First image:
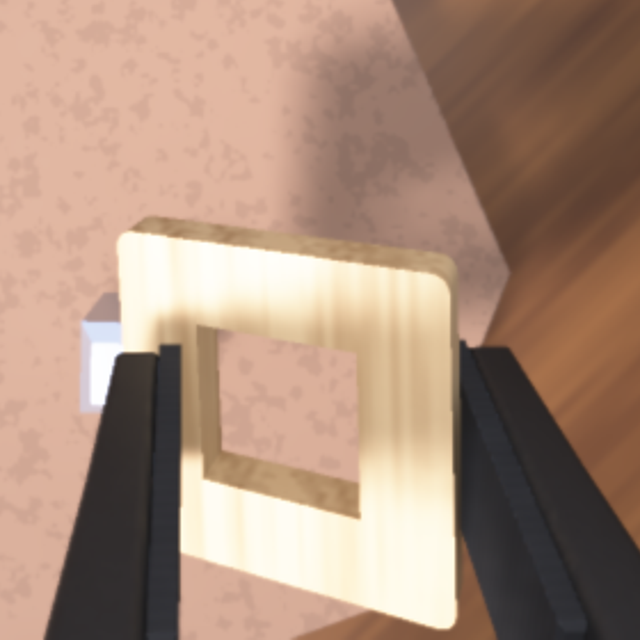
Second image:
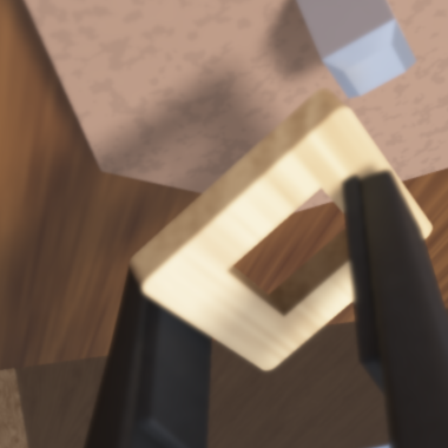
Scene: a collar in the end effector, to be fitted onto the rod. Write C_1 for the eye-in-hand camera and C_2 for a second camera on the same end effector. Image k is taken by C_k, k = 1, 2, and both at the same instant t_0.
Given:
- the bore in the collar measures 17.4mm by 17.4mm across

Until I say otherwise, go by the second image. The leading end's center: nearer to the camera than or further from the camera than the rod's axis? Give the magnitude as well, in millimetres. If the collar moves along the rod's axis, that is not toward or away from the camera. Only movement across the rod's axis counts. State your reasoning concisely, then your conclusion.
The second image: leading end at x=284, y=234, rod at x=375, y=71
The first image: leading end at x=292, y=391, rod at x=120, y=374
Let g be the gap along the axis, d the offset away from the second image's camera, and s the offset to the right in the second image
s ≈ -21.1 mm
In the second image it looks 15.5 mm out along the axis: 0.82 g + 0.57 d + 0.06 s = 15.5
In the first image it looks -7.6 mm out along the axis: 0.42 g - 0.86 d + 0.3 s = -7.6
Solving: g = 14.5 mm, d = 8.6 mm
Final answer: further, 8.6 mm
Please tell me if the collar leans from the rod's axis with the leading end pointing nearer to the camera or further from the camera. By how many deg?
further, 12°
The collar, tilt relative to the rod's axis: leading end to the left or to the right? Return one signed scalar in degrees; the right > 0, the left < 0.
-16
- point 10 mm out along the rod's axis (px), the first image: x=101, y=409
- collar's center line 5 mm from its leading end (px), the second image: x=300, y=255
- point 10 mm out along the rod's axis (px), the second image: x=400, y=125
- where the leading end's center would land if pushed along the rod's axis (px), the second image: x=256, y=156
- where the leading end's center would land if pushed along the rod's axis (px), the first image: x=295, y=342
